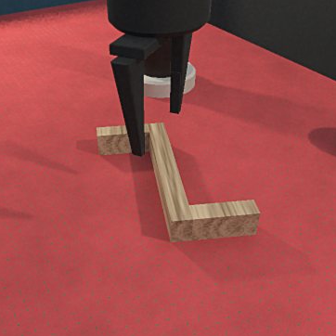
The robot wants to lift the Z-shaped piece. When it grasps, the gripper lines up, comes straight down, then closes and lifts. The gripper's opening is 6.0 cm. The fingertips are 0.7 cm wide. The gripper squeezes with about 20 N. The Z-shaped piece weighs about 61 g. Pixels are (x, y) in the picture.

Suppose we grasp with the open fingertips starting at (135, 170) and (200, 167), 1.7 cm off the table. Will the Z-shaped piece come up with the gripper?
Yes
